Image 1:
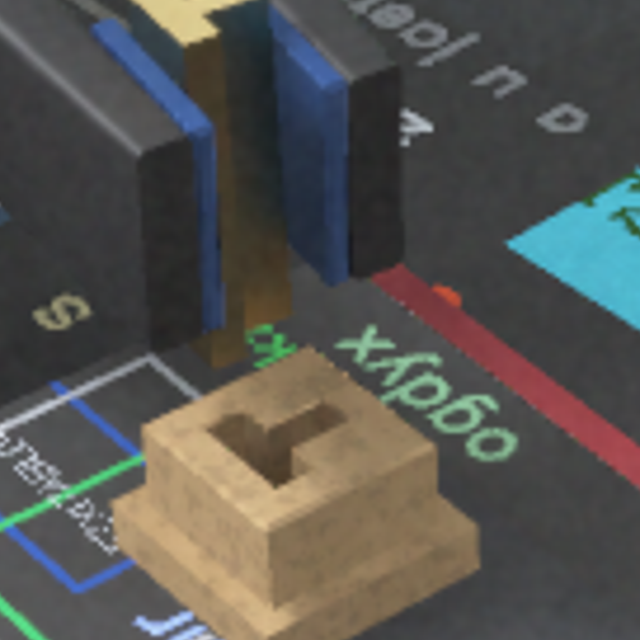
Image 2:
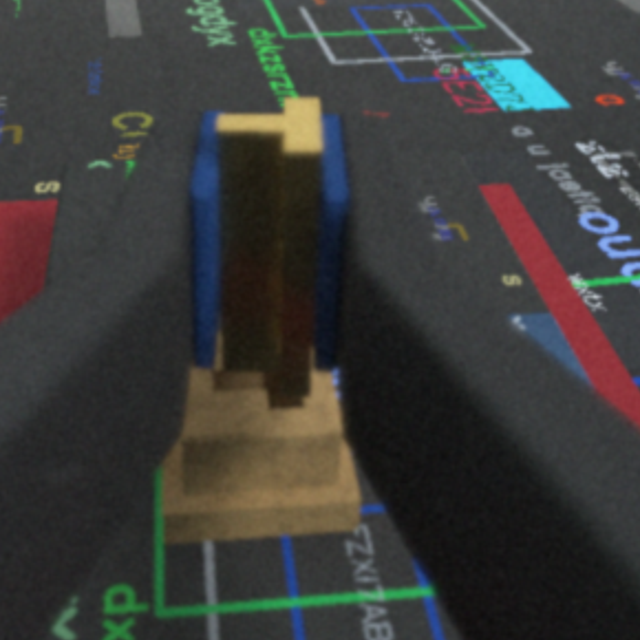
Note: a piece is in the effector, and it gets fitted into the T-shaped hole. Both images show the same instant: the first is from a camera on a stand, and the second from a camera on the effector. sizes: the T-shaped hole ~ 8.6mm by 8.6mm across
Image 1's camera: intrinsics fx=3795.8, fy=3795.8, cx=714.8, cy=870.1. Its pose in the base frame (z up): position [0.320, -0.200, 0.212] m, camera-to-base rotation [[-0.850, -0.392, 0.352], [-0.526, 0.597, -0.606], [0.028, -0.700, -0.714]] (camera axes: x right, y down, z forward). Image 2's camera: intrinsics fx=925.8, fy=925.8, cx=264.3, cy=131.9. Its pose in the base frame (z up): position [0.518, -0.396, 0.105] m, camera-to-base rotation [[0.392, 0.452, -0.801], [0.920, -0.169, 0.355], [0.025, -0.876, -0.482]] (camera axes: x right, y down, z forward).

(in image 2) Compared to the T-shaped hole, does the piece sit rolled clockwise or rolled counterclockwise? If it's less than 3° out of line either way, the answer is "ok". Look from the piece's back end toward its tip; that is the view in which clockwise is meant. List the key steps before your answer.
Across its tip, its midline runs from (222, 362) to (309, 363)
Matched to the T-shaped hole, that would run from (222, 366) to (309, 359)
So it's rolled about 7° clockwise
=> Clockwise
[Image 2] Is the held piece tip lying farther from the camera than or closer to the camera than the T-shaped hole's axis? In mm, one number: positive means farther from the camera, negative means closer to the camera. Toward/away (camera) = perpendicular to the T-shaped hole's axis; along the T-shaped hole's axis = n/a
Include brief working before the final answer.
Image 2: tip at (266, 363), T-shaped hole at (255, 377)
Image 1: tip at (235, 324), T-shaped hole at (288, 432)
Let g be the gap along the axis, d the offset away from image 2's camera, and s the offset to the right in image 2
s ≈ 1.0 mm
In image 2 it looks 1.3 mm out along the axis: 0.72 g + 0.69 d = 1.3
In image 1 it looks 7.8 mm out along the axis: 0.78 g - 0.56 d - 0.29 s = 7.8
Solving: g = 6.7 mm, d = -5.1 mm
=> -5.1
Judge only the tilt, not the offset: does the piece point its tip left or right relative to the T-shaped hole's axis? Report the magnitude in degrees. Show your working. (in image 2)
Tip at (266, 363)
20 mm back along its center line: (268, 185)
If it were straight, that would be at (272, 179)
The difference has a component of 3.9 px left
At about 12.23 px/mm, that's 3.9 / 12.23 = 0.3 mm
Its back end leans asin(0.3 / 20) = 1° that way, so its tip points right
=> Right, 1°
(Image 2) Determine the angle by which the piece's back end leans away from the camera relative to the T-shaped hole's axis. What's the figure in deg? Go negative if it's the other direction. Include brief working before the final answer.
If it were straight, the piece would be seen about 47° from end-on
It's seen about 44° from end-on
Its back end leans 47 - 44 = 3° closer to the camera, so its tip points farther from the camera
=> -3
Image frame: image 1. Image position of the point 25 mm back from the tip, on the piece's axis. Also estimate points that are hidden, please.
(208, 14)
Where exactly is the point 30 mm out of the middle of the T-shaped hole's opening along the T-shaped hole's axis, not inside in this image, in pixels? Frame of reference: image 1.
(265, 79)
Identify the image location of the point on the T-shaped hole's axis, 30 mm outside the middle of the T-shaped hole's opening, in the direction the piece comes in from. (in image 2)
(262, 114)
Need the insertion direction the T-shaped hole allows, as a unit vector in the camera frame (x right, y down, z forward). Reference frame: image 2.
[-0.03, 0.88, 0.48]
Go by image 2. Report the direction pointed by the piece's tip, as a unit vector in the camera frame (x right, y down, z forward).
[-0.01, 0.85, 0.52]
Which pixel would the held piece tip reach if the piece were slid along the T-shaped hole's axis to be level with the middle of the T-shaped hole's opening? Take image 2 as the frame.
(264, 415)
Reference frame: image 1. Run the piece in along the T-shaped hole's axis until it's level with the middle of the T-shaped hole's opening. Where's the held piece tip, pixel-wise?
(241, 399)
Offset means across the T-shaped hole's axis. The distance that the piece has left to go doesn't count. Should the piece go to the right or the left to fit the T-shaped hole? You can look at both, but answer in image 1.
It should go to the right.
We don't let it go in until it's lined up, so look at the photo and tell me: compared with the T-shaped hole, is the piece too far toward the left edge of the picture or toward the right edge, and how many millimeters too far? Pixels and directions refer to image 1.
Toward the left edge, 3.2 mm
